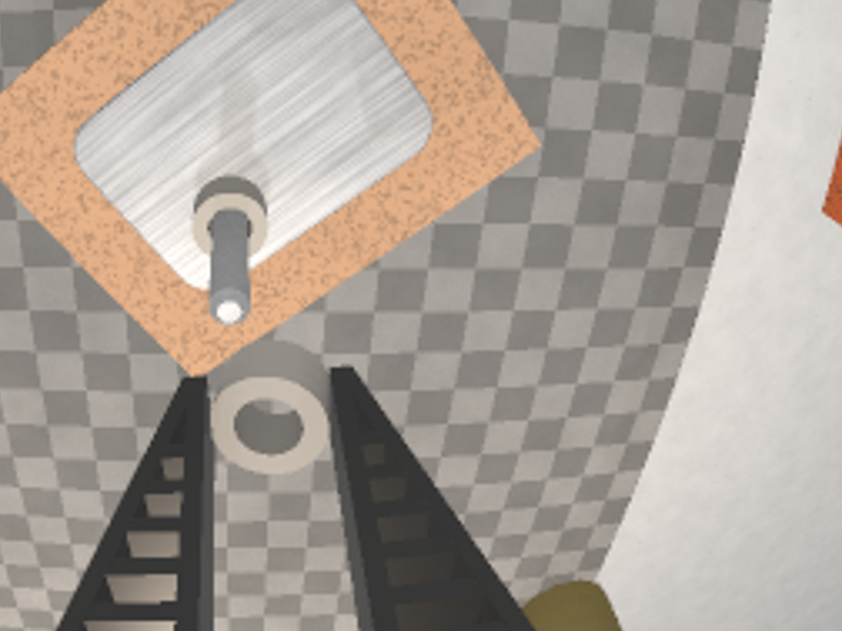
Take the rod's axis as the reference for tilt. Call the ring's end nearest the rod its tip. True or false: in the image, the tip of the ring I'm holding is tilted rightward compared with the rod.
True
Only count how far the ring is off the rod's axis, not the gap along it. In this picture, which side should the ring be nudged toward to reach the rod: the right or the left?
It should be nudged toward the left.
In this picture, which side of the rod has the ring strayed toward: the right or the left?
It has strayed toward the right.
